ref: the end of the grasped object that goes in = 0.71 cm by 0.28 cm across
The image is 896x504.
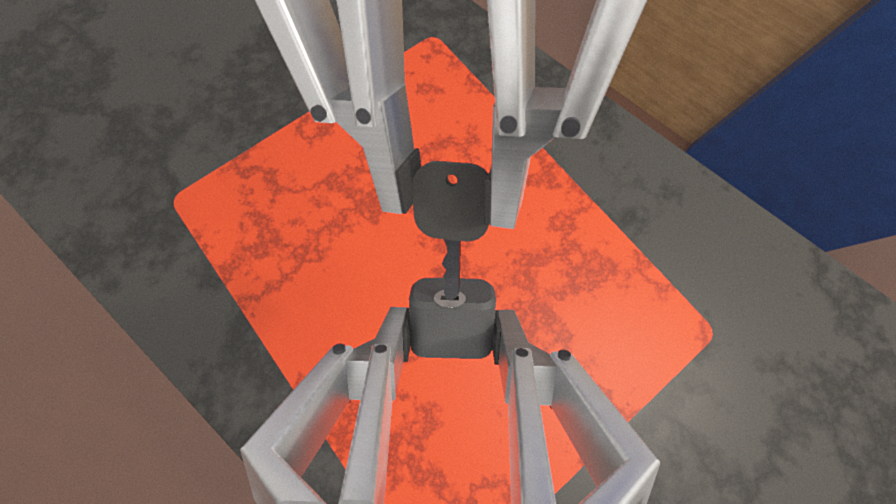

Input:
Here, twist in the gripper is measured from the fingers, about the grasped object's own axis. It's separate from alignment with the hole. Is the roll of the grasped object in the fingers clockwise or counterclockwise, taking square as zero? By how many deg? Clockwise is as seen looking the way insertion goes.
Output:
Counterclockwise, 5°
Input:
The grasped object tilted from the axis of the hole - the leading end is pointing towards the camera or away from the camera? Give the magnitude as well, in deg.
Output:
0°
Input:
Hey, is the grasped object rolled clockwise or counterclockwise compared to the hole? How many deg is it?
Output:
Clockwise, 12°
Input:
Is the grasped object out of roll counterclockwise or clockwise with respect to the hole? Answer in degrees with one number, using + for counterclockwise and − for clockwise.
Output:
-12
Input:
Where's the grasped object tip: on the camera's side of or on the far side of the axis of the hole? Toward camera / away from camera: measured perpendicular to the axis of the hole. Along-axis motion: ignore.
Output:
Camera's side
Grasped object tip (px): x=450, y=298
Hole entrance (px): x=449, y=298
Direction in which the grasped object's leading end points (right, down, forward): [-0.02, 0.89, 0.45]
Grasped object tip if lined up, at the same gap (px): x=449, y=293
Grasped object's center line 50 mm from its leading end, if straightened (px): x=452, y=175
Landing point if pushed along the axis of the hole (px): x=449, y=302
